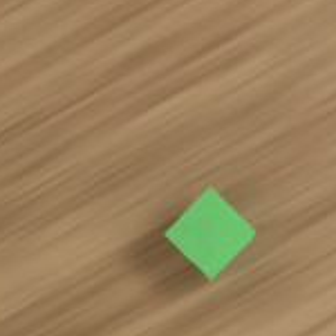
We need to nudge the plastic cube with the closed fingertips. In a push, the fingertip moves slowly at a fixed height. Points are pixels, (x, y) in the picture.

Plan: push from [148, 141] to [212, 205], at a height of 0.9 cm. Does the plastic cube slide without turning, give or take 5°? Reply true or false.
false
